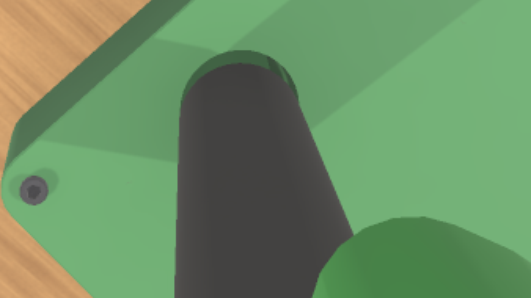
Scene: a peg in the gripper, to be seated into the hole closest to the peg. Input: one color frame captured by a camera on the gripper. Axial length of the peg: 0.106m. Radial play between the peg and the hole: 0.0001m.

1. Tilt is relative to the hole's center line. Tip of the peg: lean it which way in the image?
Left

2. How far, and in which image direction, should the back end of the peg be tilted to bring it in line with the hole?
7° to the right

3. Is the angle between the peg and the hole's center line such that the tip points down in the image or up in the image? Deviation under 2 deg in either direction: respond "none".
none

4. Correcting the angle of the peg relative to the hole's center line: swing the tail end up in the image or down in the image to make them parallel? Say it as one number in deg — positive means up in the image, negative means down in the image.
1

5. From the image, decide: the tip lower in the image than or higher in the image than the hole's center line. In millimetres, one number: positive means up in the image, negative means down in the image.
-0.9

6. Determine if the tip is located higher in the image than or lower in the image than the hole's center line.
lower

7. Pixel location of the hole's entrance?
(240, 109)

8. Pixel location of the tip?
(239, 119)

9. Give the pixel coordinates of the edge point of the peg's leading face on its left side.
(191, 119)

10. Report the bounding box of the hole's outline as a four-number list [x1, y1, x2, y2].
[180, 50, 299, 166]

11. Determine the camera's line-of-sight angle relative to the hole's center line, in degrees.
17 deg

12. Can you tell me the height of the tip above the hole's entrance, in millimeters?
2.4 mm

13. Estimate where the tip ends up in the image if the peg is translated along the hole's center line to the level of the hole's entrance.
(237, 115)

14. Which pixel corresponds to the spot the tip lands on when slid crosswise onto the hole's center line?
(242, 113)

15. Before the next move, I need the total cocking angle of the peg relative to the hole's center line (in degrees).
7 deg
